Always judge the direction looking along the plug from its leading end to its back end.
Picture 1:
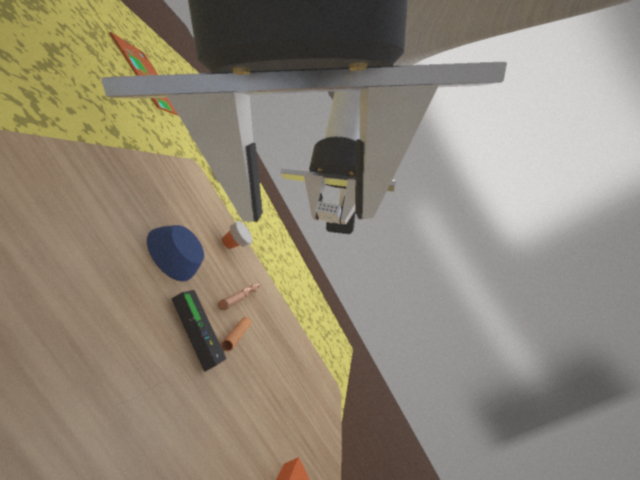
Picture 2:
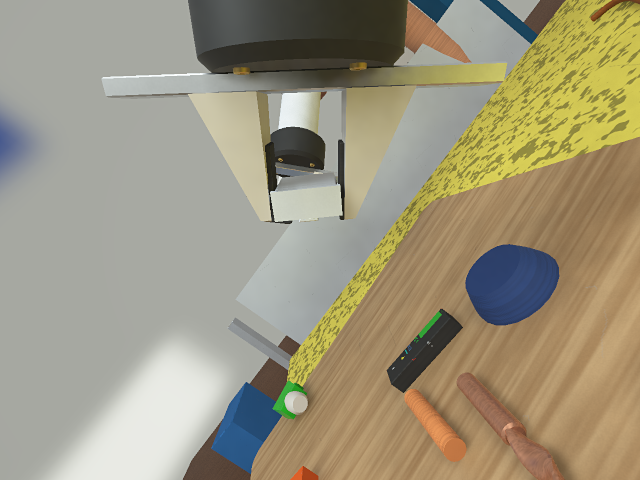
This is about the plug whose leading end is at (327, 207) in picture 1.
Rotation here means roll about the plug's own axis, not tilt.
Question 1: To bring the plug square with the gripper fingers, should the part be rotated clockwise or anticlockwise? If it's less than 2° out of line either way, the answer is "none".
anticlockwise

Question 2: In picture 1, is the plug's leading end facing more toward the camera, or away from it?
toward

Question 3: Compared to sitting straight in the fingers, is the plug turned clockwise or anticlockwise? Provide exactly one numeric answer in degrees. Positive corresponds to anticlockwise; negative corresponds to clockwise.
-4.3
